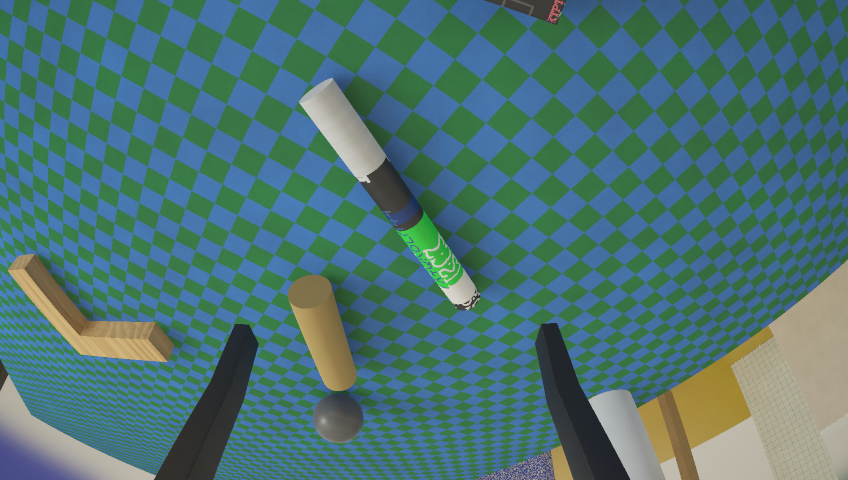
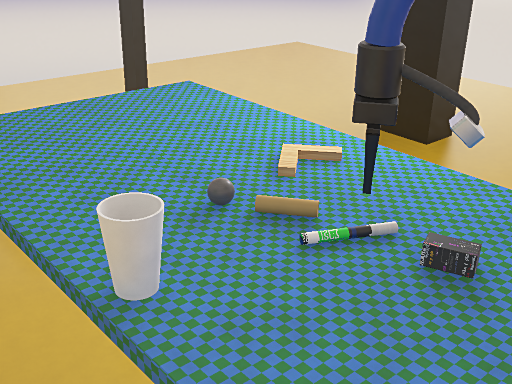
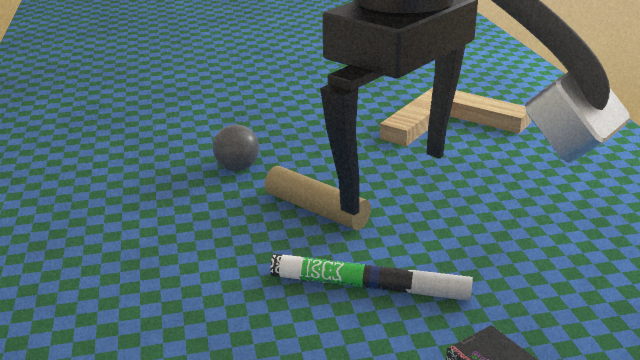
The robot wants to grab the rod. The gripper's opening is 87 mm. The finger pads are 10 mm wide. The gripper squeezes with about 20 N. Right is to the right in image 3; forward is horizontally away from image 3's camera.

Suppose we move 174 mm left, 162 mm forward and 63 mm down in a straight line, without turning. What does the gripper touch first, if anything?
The ball
